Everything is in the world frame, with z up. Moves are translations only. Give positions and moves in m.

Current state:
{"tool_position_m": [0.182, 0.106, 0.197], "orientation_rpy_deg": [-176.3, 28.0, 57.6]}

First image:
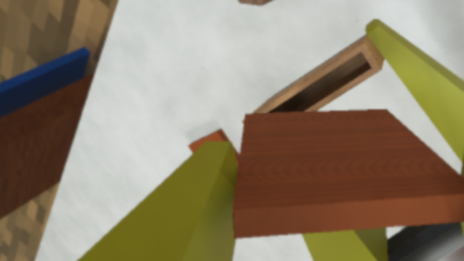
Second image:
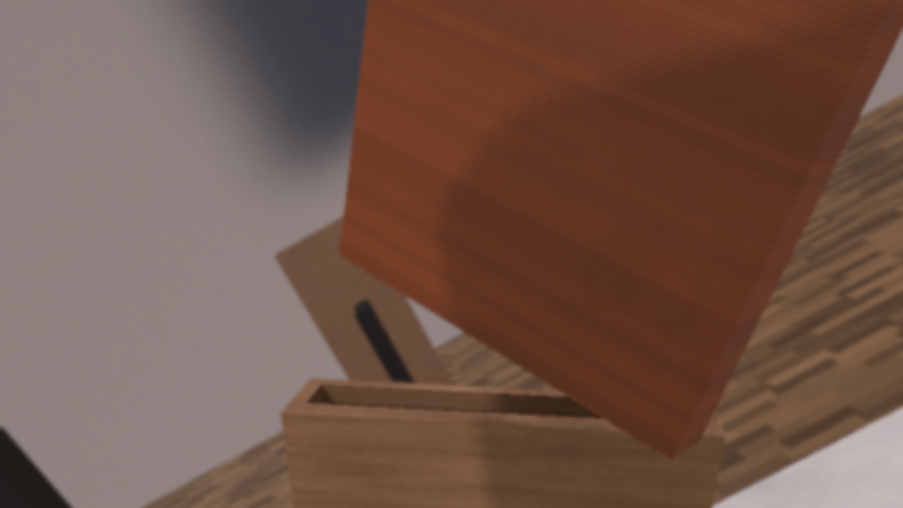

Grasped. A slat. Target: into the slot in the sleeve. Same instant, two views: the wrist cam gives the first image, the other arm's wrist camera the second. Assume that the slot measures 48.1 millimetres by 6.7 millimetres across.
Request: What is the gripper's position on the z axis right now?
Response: 0.197 m
